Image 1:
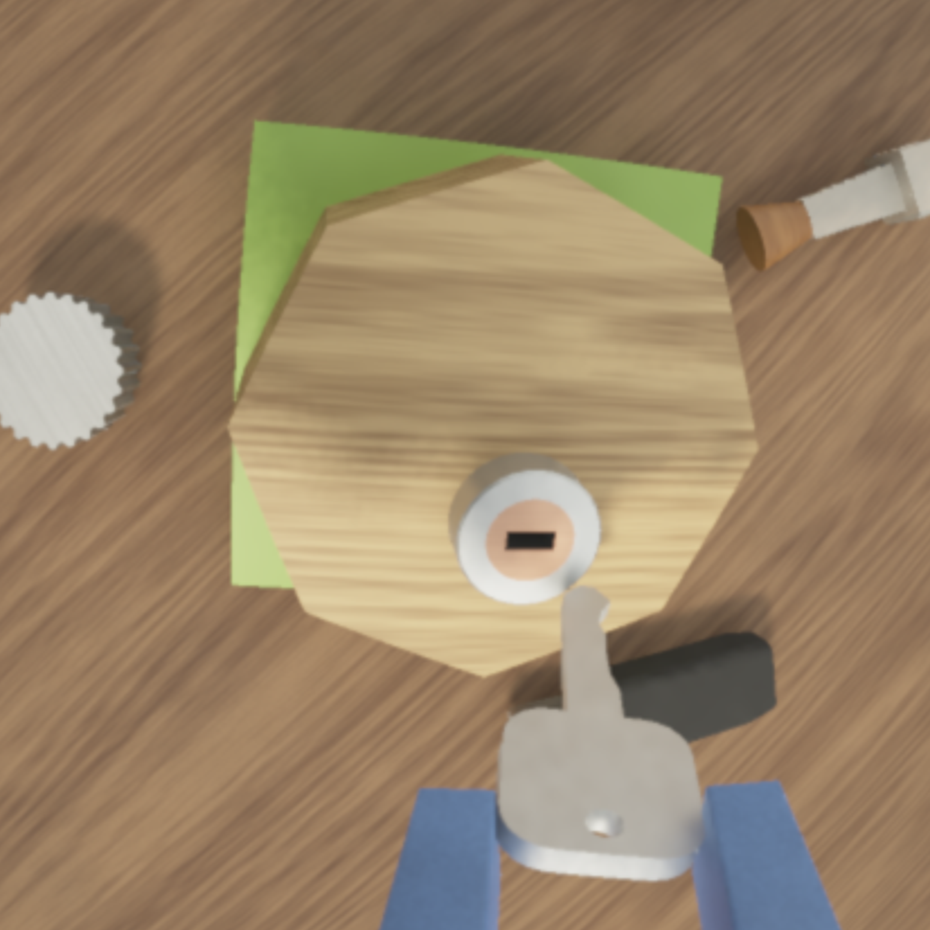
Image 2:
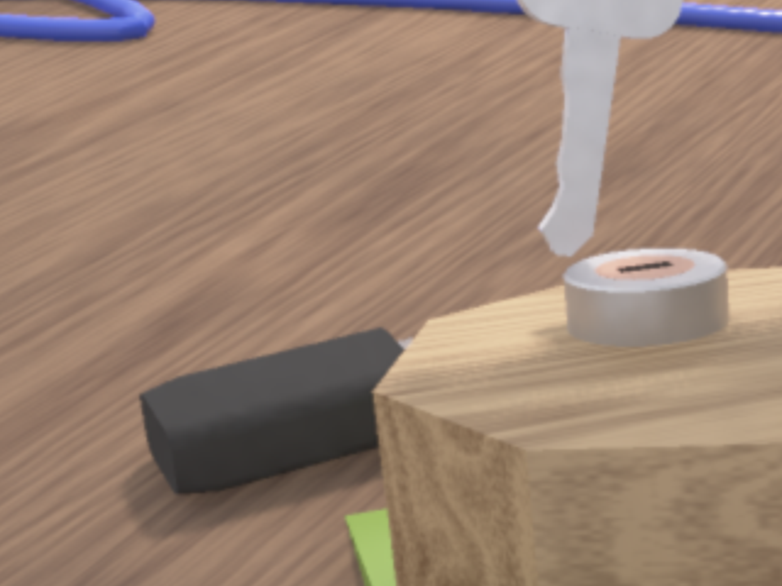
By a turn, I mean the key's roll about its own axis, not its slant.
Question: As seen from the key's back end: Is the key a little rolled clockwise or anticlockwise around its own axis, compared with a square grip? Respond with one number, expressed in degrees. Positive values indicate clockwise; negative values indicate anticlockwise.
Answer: 11
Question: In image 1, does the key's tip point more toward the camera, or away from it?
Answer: away
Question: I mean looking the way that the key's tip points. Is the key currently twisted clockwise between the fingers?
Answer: yes
